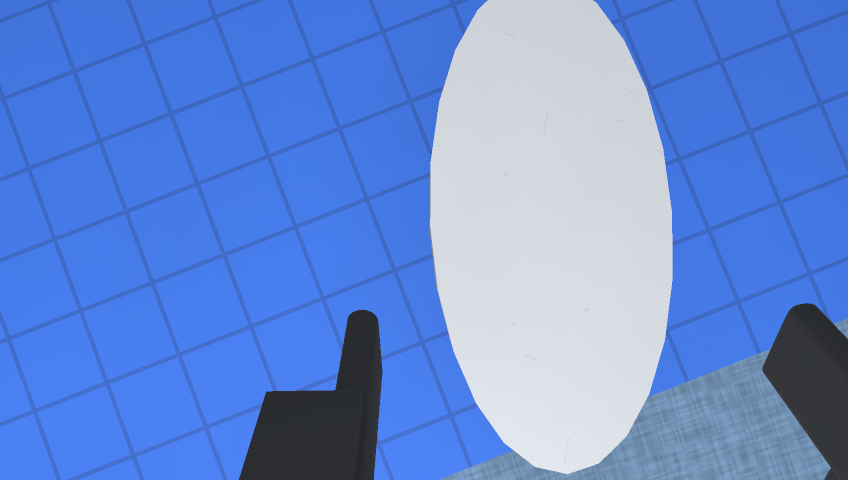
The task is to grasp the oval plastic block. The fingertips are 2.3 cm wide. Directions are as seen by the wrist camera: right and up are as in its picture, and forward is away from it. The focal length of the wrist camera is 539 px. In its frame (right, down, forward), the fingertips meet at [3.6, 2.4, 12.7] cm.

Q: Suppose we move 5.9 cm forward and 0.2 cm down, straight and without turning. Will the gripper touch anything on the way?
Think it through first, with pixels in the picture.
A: Path of the gripper's tip: [575, 340] to [528, 315]
Height above the table: 5.0 cm to -0.9 cm
After 4.5 cm, a finger hits the table at [383, 344].
Answer: Yes.
